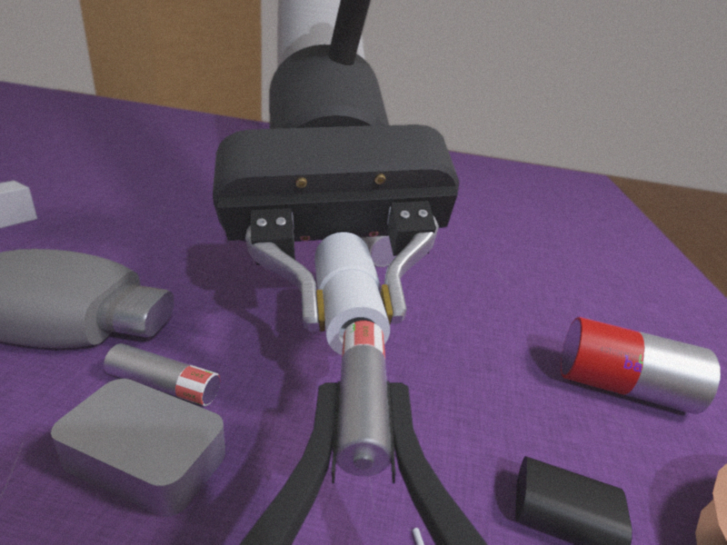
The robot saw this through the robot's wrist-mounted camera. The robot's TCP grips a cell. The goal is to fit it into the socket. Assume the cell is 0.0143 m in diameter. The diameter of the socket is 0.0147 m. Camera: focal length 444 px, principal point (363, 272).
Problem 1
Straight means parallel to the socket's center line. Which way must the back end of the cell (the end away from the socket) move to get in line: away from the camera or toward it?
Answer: Away from the camera
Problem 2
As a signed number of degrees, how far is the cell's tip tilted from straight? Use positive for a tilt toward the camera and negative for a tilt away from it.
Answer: -2°
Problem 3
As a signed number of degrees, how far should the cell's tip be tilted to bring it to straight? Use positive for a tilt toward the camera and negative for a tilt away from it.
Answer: +2°
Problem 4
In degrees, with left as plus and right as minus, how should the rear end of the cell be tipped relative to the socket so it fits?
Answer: -8°
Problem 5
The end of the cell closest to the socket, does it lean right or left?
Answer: It leans right.
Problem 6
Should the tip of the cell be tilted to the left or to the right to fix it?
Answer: The tip should be tilted to the left.
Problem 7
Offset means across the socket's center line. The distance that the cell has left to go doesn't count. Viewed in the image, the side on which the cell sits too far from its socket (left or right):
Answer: Right
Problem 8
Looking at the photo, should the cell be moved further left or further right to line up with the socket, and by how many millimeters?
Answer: Further left, 1.4 mm
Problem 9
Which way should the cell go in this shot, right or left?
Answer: It should go left.
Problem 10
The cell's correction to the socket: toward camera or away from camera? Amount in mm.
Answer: Away from camera, 3.9 mm.
